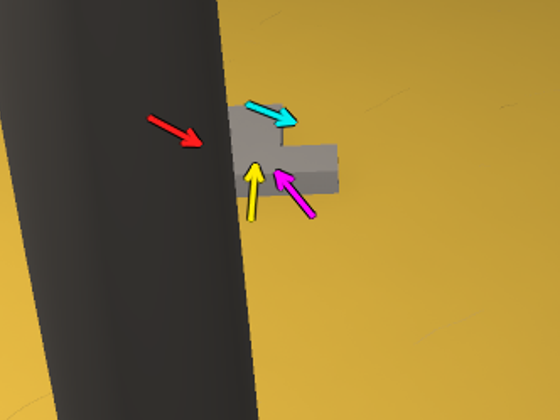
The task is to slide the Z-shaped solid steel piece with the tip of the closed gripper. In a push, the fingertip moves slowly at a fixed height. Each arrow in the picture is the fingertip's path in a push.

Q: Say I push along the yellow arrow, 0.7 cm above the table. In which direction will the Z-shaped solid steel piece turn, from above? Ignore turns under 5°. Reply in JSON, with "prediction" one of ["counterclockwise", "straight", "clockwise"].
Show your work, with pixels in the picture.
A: The push goes from (250, 219) to (255, 166).
In the picture, it goes mostly up.
The center of mass is at (256, 148).
The push's line passes through the center of mass.
Pushing up, through the center of mass, slides it with almost no turn.
Answer: {"prediction": "straight"}
